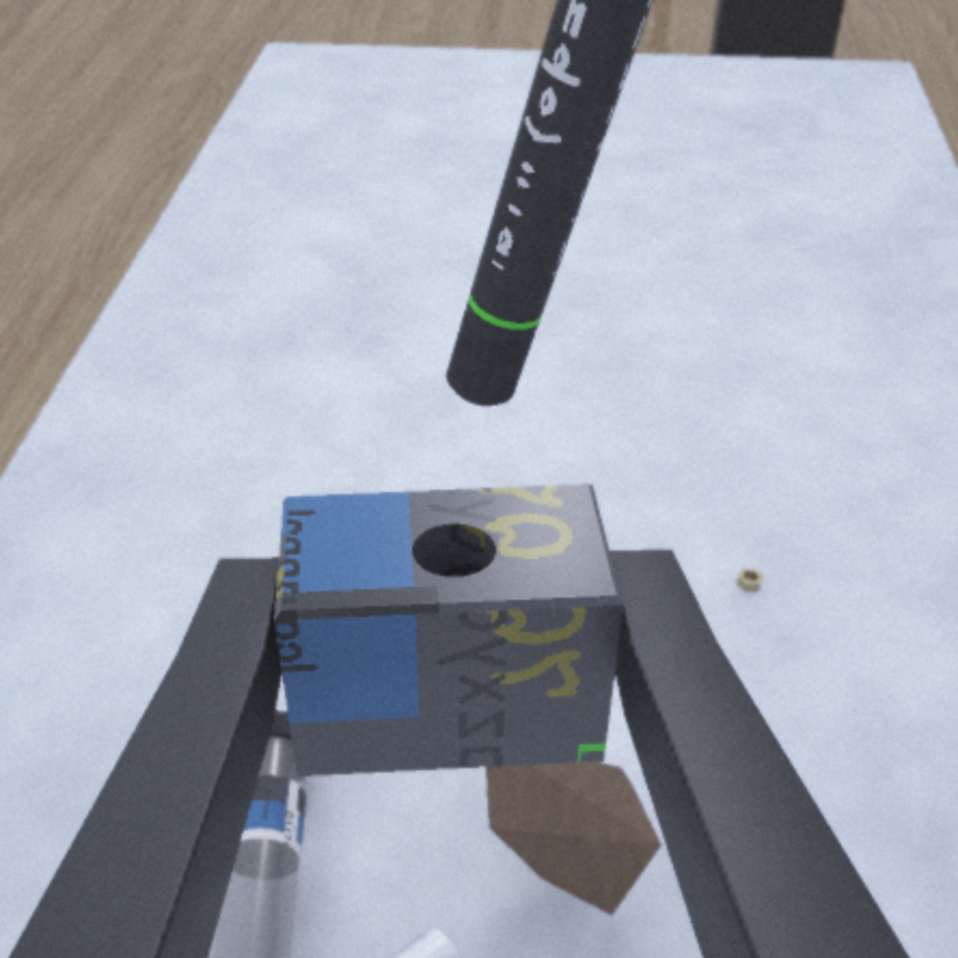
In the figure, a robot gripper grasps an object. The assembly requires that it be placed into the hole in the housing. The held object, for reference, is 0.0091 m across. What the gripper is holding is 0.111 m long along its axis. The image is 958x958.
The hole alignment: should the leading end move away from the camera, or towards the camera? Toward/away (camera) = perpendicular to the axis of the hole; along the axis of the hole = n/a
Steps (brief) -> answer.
Leading end at [478, 388], hole at [454, 549]
Gap along the axis ≈ 27.6 mm
Pushed straight in, it lands at [476, 554]
Its miss has a component of 4.6 px towards the camera
Scale that way ≈ 4.45 px/mm
Offset = 4.6 / 4.45 = 1.0 mm
Answer: away
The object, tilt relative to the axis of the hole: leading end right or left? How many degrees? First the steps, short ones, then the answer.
Leading end at [478, 388]
30 mm back along its center line: [548, 172]
If it were straight, that would be at [481, 155]
The difference has a component of 67.1 px right
At about 9.08 px/mm, that's 67.1 / 9.08 = 7.4 mm
Its tail end leans asin(7.4 / 30) = 14° that way, so its leading end points left
Answer: 14° left
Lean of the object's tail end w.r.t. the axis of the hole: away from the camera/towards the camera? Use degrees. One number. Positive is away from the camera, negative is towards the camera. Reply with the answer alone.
-5
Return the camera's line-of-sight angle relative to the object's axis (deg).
55
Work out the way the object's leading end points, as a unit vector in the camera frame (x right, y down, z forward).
[-0.24, 0.67, 0.71]
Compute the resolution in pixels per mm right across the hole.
6.9
